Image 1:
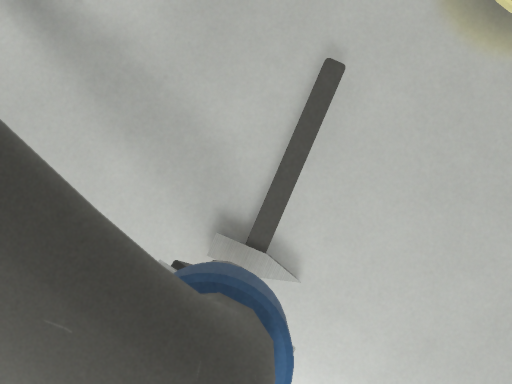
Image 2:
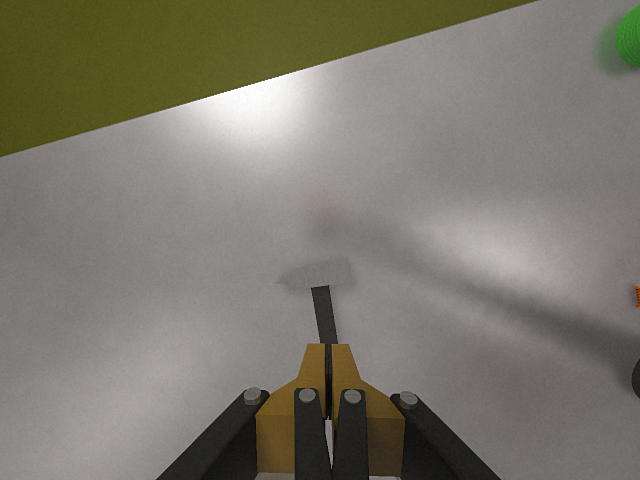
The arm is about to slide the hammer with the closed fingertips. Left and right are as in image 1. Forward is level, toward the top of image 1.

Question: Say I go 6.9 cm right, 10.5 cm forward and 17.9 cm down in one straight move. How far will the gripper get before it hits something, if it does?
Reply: About 20.4 cm
